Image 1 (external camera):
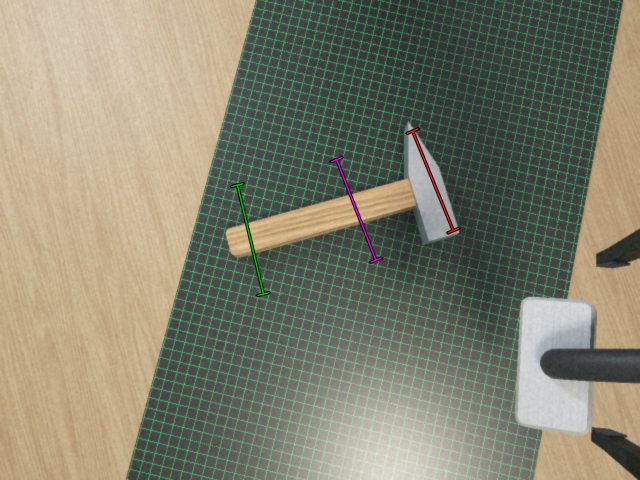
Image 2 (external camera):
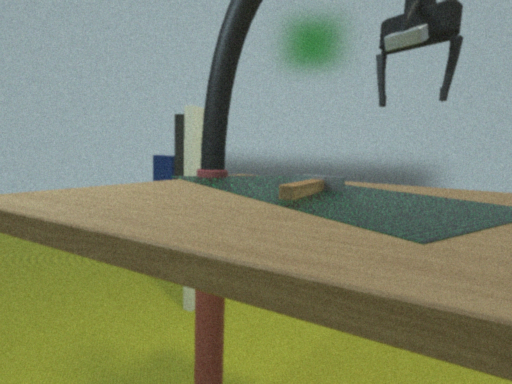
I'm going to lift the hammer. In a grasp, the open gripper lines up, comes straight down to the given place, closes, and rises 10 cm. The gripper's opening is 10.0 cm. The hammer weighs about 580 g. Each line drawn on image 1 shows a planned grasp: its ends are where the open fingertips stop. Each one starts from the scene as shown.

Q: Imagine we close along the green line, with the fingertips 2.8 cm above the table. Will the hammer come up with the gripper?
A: No.

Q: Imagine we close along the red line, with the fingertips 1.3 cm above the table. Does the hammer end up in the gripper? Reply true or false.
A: false
